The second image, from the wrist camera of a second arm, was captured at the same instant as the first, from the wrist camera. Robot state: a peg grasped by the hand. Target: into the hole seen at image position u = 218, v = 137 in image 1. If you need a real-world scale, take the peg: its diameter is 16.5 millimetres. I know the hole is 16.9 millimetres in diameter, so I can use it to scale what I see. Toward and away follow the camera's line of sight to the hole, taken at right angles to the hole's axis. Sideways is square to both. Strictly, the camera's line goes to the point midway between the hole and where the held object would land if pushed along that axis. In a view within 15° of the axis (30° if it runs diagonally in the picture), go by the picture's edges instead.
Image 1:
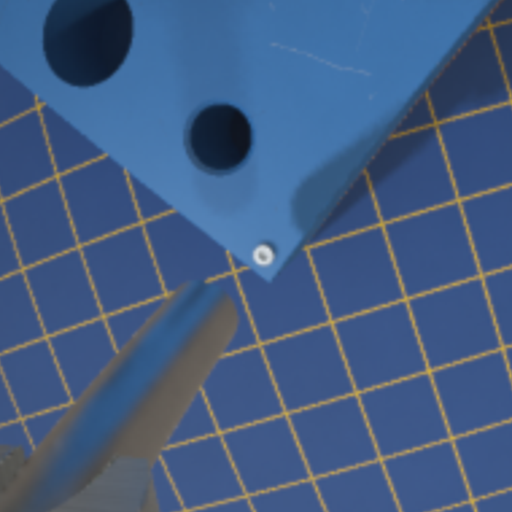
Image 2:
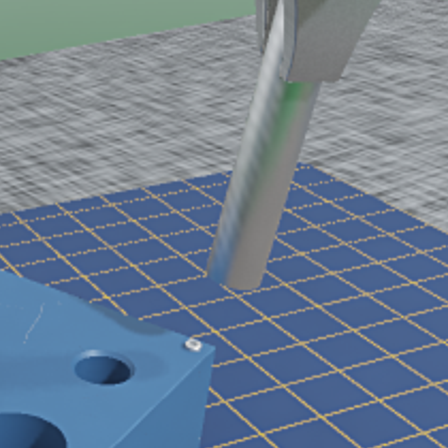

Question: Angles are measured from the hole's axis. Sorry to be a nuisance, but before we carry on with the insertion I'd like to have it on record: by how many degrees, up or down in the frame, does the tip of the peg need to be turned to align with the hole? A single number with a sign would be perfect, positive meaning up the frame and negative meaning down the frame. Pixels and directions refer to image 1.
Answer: -5.6°
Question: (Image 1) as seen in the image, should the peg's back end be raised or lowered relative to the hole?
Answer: it should be raised.
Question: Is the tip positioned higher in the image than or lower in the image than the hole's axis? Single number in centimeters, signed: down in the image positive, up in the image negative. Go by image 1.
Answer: +3.48
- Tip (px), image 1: (202, 315)
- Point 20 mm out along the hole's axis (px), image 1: (189, 143)
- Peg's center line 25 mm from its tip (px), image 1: (161, 369)
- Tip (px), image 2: (233, 276)
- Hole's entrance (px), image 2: (102, 367)
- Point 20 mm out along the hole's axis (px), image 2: (108, 308)
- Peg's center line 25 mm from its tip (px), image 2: (256, 196)
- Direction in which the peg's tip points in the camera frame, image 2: [-0.19, 0.80, 0.57]
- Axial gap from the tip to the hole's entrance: 2.88 cm
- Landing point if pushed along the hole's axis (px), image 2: (219, 359)
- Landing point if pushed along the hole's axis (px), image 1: (240, 280)
